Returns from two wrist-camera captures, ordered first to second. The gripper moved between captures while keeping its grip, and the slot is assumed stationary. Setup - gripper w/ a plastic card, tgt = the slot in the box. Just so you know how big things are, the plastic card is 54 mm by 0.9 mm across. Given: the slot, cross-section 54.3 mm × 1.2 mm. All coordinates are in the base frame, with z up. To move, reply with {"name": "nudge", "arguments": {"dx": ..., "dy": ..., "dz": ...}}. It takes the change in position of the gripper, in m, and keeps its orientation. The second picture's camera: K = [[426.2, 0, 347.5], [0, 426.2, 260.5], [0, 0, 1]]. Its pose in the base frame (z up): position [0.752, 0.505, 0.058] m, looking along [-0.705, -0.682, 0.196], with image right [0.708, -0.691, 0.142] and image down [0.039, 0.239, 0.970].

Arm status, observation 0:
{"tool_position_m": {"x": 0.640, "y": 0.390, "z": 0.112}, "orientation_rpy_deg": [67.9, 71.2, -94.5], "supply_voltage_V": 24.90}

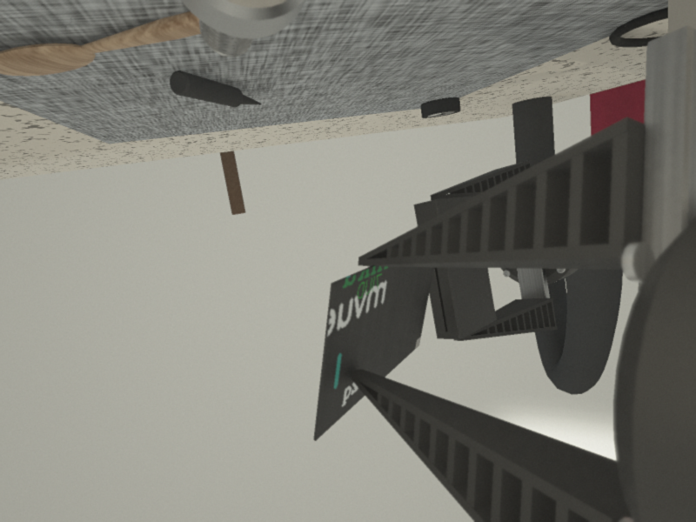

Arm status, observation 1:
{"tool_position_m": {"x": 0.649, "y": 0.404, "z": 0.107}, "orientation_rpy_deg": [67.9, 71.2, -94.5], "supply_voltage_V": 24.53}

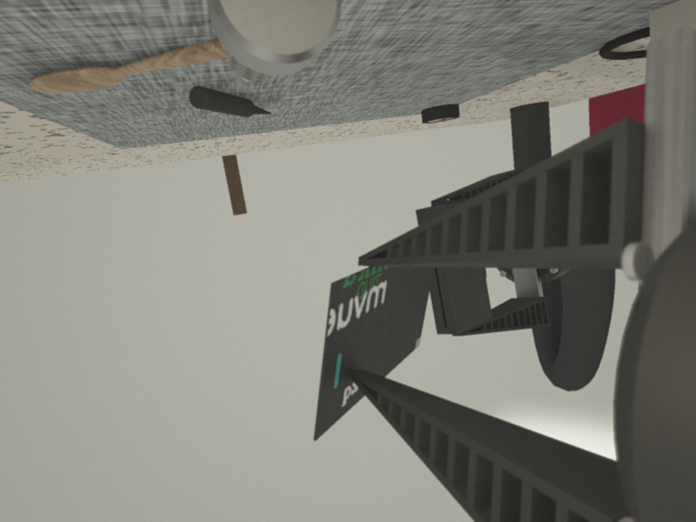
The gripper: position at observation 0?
{"x": 0.640, "y": 0.390, "z": 0.112}
